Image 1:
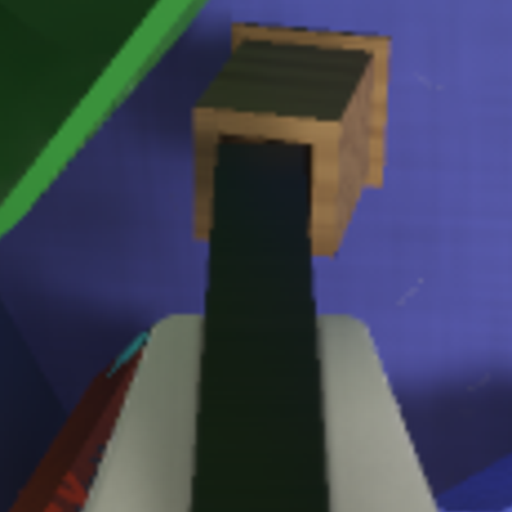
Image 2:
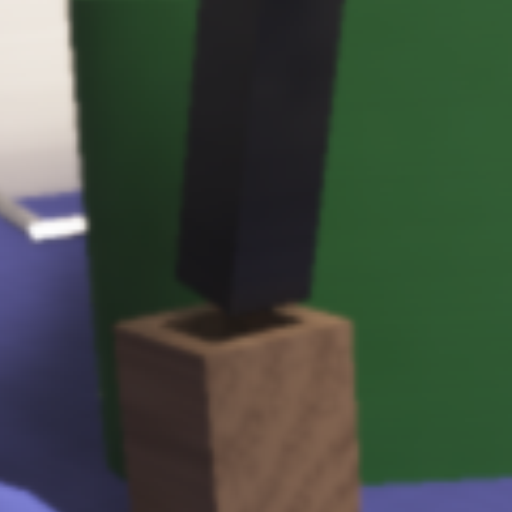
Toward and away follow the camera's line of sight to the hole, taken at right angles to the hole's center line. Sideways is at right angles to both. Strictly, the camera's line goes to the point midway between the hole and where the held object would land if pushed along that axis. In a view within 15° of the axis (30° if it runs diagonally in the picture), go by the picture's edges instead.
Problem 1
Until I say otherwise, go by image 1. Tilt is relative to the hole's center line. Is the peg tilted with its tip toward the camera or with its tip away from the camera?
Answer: It's tilted 7° with its tip away from the camera.

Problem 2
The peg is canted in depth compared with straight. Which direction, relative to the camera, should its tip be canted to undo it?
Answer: Toward the camera

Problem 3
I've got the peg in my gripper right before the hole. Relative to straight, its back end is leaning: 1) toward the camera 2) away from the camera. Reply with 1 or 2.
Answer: 1

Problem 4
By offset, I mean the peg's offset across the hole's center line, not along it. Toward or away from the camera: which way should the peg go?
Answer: Away from the camera

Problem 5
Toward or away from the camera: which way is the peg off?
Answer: Toward the camera

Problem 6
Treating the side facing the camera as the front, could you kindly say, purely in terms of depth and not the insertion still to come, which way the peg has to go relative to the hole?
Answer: Toward the back

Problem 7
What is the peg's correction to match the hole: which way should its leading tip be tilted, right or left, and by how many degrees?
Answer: Right, 12 degrees

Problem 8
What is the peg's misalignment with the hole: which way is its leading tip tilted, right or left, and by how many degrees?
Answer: Left, 12 degrees

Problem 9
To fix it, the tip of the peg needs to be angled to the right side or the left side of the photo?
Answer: It needs to be angled to the right side.
